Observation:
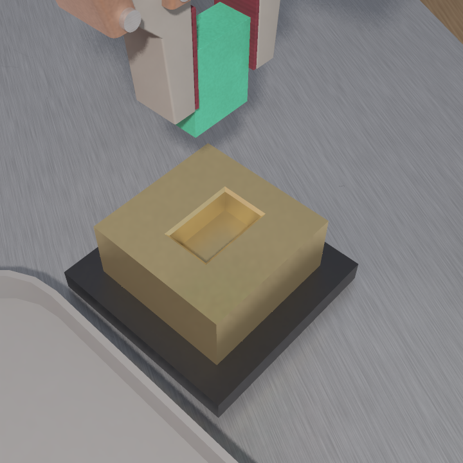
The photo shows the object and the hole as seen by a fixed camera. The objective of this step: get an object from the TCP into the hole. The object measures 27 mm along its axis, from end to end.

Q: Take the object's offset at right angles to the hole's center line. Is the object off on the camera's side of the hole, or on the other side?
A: the other side
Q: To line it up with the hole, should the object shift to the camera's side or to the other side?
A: the camera's side
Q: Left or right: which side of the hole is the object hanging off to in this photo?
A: left
